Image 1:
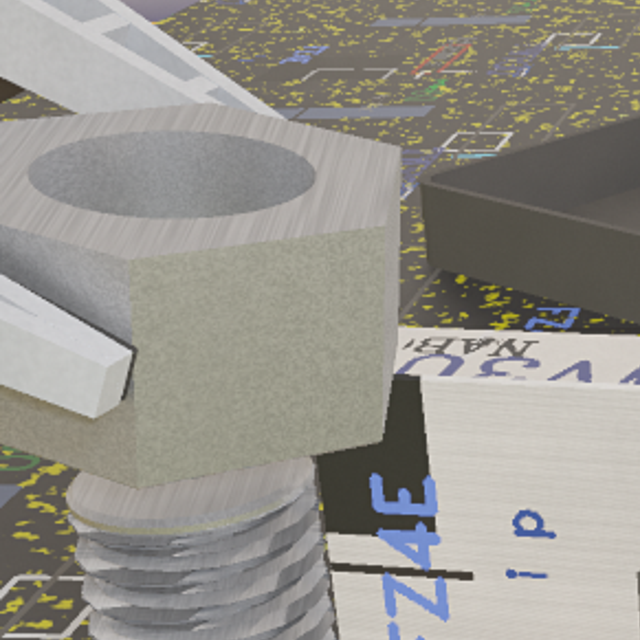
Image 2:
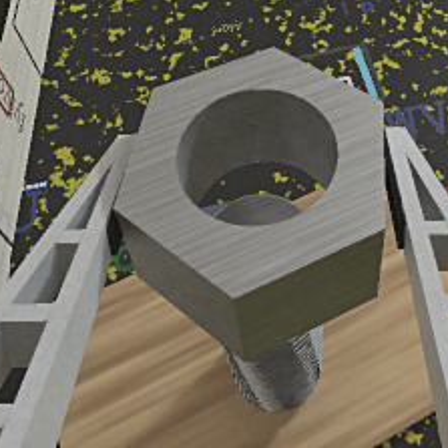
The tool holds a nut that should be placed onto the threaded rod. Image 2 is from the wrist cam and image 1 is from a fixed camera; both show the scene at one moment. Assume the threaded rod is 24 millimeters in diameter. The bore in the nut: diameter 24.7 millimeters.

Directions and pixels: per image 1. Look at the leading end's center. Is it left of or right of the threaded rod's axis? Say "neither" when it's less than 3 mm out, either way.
neither
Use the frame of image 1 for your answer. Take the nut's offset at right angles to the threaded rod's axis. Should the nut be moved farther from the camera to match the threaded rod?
Yes
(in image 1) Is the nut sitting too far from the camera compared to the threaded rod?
No
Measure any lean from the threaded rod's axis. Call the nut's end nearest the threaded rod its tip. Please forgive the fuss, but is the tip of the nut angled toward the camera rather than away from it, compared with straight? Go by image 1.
No
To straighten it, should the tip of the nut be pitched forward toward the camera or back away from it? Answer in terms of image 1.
The tip should be pitched forward toward the camera.
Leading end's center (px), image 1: (180, 383)
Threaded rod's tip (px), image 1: (189, 471)
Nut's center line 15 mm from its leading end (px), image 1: (176, 230)
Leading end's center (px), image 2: (264, 222)
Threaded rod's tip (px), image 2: (259, 253)
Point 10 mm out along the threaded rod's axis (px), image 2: (255, 231)
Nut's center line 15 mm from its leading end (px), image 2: (259, 171)
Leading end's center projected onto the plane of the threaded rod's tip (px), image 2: (267, 244)
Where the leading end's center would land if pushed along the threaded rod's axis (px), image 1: (195, 478)
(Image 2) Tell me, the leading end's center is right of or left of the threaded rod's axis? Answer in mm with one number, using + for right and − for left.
1.7
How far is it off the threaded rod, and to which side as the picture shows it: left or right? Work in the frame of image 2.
1.7 mm to the right
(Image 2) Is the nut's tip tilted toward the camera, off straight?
Yes.
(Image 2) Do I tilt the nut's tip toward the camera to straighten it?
No.
